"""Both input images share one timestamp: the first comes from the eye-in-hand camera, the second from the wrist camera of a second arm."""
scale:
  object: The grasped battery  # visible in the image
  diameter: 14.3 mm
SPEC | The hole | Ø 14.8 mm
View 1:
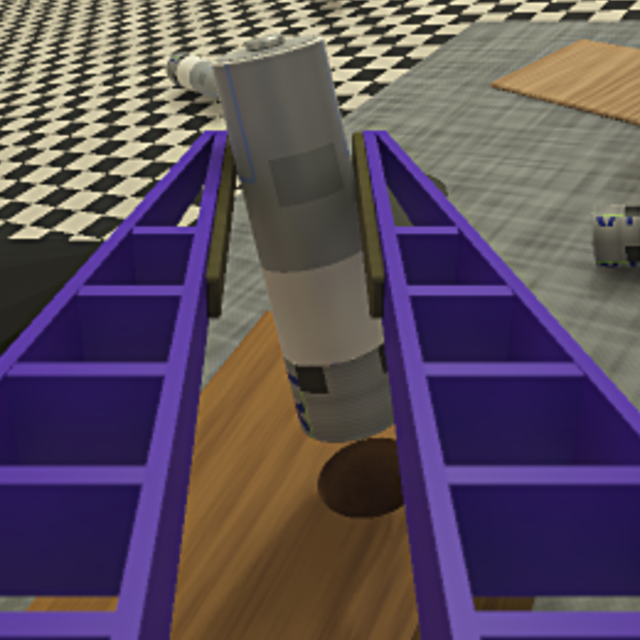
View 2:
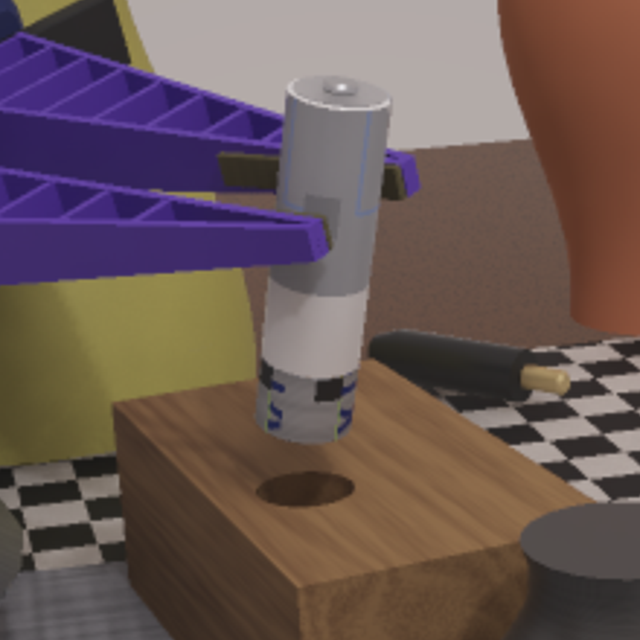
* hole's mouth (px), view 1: (370, 476)
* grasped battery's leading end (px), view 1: (353, 415)
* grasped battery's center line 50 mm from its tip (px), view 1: (266, 47)
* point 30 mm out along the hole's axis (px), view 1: (321, 291)
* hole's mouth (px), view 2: (305, 489)
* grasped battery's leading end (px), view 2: (302, 423)
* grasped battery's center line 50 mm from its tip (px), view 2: (340, 90)
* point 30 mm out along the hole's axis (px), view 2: (294, 293)
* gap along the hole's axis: 10.4 mm
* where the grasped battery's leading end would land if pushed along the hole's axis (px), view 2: (306, 489)
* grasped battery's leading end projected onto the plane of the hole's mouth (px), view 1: (369, 475)
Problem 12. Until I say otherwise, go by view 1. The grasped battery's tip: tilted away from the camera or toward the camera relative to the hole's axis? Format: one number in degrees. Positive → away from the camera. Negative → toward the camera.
-12
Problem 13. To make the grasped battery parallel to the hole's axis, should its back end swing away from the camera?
no
